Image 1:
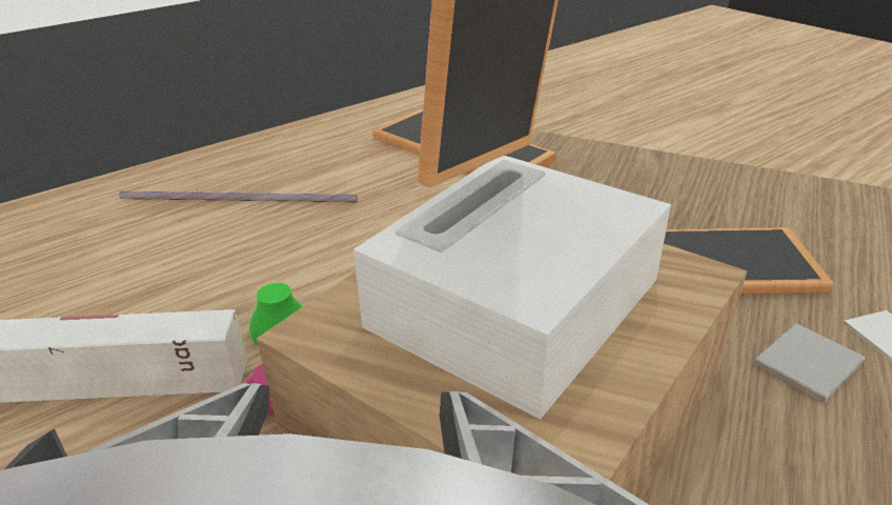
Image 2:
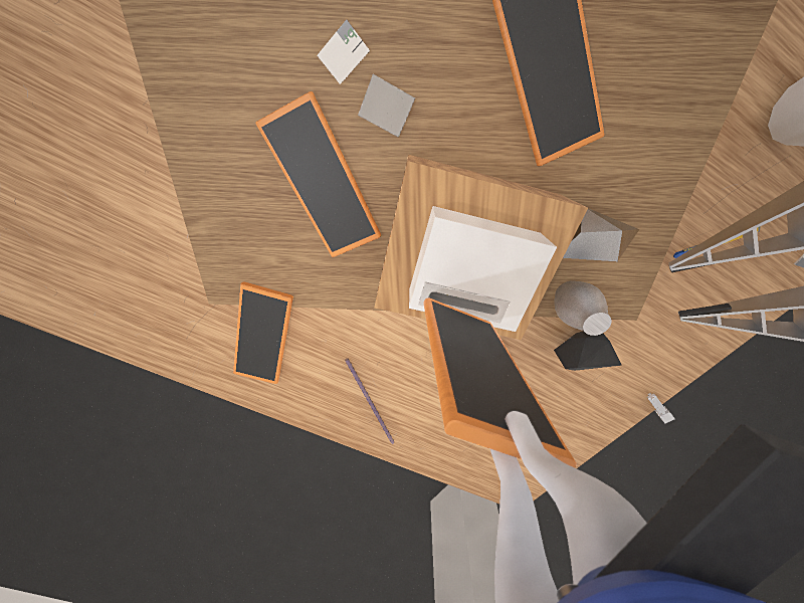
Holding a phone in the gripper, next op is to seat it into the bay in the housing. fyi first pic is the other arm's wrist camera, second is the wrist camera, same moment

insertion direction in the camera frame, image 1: [0.02, 0.83, 0.56]
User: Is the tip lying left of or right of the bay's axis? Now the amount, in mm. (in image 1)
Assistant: 0 mm
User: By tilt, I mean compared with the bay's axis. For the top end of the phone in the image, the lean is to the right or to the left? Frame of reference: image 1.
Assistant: right
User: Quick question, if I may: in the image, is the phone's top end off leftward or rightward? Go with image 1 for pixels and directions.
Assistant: It is off 6.7° rightward.
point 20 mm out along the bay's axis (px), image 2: (467, 317)
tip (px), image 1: (476, 161)
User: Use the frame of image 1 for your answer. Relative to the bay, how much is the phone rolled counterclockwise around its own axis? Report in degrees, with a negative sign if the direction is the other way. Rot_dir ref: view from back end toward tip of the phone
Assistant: -9.1
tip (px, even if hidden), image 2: (457, 313)
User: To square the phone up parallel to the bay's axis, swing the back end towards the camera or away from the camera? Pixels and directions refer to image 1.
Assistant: away
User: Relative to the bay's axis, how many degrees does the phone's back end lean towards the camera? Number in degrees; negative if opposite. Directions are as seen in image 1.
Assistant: 4.5
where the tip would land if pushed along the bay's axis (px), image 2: (456, 305)
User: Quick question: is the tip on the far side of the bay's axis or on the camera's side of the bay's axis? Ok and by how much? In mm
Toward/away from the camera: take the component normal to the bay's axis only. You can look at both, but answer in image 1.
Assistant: 6 mm to the far side
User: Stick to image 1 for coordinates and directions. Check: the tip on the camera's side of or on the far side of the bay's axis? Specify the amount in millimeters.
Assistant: 6 mm to the far side
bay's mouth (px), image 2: (463, 303)
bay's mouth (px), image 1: (475, 198)
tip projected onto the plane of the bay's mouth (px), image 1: (476, 190)
